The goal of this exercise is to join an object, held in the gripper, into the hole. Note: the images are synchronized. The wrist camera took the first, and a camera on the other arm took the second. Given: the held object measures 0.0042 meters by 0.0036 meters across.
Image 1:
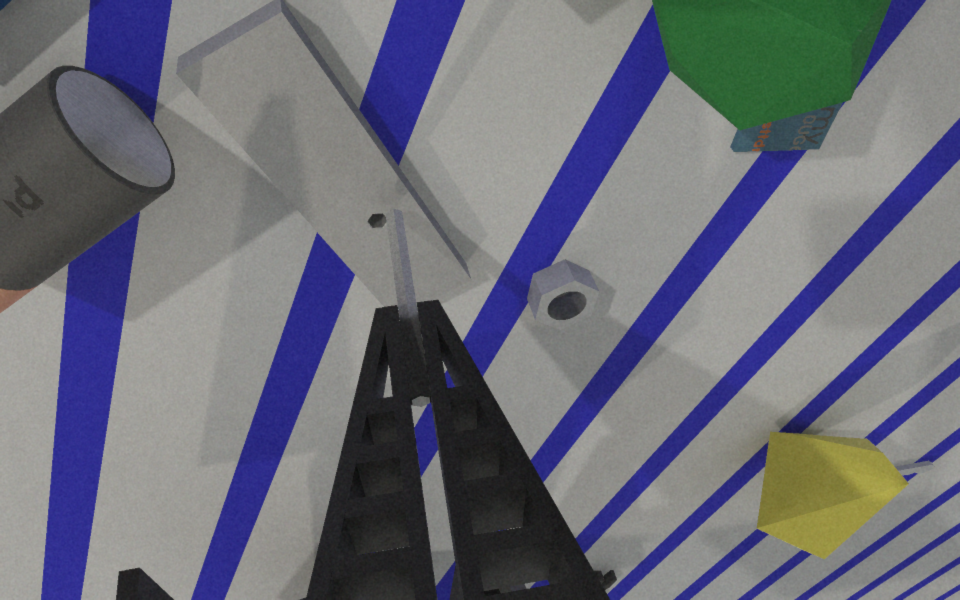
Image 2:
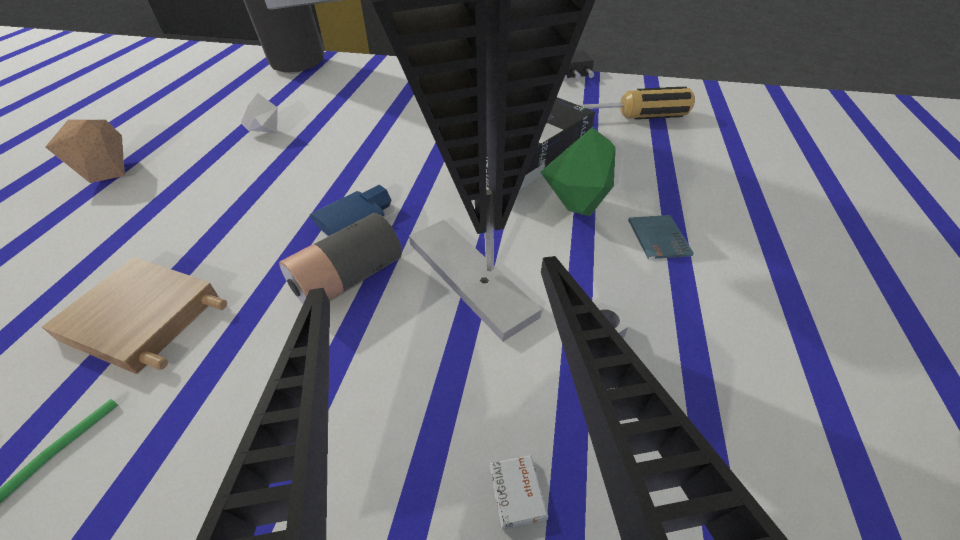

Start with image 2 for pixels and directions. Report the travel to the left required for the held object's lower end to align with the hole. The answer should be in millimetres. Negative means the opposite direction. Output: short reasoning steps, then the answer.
Leading end at (490, 268), hole at (484, 280)
Gap along the axis ≈ 3.2 mm
Pushed straight in, it lands at (489, 273)
Its miss has a component of 5.2 px to the right
Scale that way ≈ 2.09 px/mm
Offset = 5.2 / 2.09 = 2.5 mm
So: 2.5
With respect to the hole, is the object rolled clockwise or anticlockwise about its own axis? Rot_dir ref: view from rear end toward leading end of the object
Clockwise
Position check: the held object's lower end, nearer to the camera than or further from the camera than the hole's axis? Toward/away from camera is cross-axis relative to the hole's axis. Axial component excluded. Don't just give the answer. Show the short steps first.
Image 2: leading end at (490, 268), hole at (484, 280)
Image 1: leading end at (394, 214), hole at (377, 221)
Let g be the gap along the axis, d the offset away from image 2's camera, and s the offset to the right in image 2
s ≈ 2.5 mm
In image 2 it looks 5.5 mm out along the axis: 0.68 g + 0.73 d - 0.01 s = 5.5
In image 1 it looks -0.7 mm out along the axis: 0.64 g - 0.74 d + 0.22 s = -0.7
Solving: g = 3.3 mm, d = 4.5 mm
So: Further
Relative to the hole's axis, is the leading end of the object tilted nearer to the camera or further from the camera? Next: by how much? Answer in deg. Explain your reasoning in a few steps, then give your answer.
If it were straight, the object would be seen about 44° from end-on
It's seen about 39° from end-on
Its rear end leans 44 - 39 = 5° nearer to the camera, so its leading end points further from the camera
So: Further, 5°
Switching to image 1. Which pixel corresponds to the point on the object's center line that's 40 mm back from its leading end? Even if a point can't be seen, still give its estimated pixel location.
(415, 365)
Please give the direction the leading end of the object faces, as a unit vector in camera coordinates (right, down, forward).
[-0.17, -0.76, 0.63]
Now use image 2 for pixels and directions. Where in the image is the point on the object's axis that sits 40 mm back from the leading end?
(488, 206)
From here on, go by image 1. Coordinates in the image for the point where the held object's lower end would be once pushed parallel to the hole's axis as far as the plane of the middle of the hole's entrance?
(391, 205)
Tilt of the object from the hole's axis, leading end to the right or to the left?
Right
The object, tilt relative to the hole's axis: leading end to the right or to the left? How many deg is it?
Right, 3°
